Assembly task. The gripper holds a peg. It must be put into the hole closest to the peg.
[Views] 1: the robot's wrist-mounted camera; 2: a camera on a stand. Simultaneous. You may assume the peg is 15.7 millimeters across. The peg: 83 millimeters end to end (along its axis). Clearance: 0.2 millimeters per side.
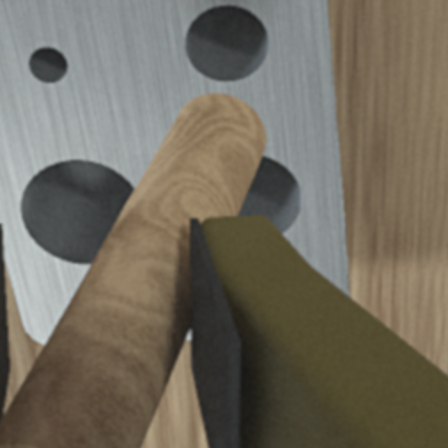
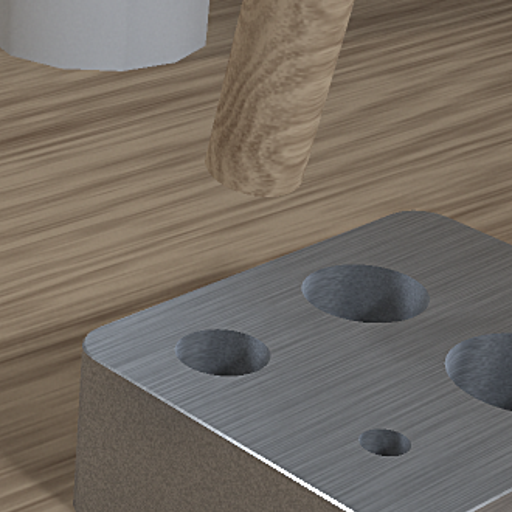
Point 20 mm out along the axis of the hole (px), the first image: [223, 90]
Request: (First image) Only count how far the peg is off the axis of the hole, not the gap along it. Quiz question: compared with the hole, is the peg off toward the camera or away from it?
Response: Away from it
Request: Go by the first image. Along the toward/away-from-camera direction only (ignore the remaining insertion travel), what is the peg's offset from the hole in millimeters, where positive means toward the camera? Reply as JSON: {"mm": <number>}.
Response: {"mm": -2.1}
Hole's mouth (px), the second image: [222, 352]
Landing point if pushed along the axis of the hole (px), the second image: [232, 349]
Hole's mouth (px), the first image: [226, 44]
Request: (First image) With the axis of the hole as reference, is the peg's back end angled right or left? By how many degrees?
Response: Left, 11.1°
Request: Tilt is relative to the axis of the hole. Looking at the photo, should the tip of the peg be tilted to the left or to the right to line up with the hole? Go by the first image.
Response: To the left.
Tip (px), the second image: [254, 168]
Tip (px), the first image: [220, 135]
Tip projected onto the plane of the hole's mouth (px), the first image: [226, 54]
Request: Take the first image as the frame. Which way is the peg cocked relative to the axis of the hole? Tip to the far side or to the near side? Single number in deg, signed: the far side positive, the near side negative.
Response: -0.4
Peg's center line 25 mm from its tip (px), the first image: [181, 213]
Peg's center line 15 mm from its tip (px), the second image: [276, 83]
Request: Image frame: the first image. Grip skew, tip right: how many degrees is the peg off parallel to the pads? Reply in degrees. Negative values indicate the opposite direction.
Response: 19.7
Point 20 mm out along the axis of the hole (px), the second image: [234, 243]
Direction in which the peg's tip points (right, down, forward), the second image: [-0.09, 0.68, 0.73]
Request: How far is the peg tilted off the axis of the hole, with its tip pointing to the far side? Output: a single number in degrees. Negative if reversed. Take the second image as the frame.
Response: 8.7
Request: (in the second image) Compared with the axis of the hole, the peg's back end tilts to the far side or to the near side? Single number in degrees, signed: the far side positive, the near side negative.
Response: -8.7
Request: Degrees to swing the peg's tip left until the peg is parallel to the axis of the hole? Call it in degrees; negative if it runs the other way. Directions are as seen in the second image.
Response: -7.0
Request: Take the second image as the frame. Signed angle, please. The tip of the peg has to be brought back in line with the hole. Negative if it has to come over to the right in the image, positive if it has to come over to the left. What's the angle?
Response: -7.0°
